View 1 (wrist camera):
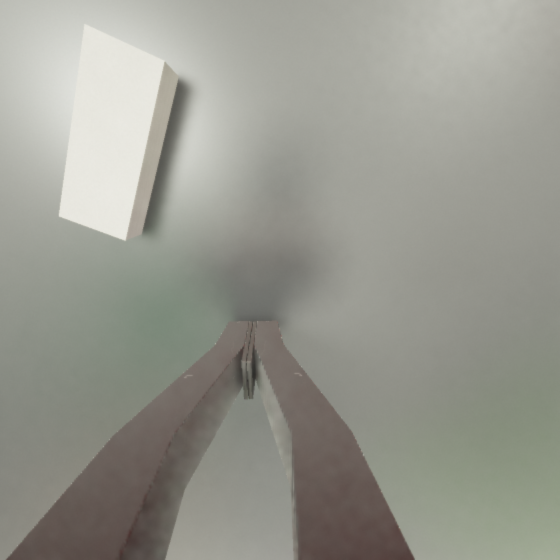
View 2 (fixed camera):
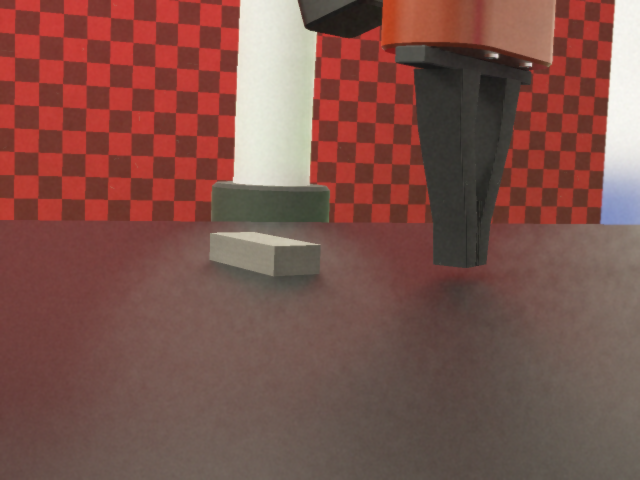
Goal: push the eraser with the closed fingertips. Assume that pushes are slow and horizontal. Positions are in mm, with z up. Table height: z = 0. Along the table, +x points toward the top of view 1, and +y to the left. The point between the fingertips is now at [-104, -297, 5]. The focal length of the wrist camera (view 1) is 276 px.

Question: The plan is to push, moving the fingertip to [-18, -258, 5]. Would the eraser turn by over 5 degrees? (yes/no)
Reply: yes
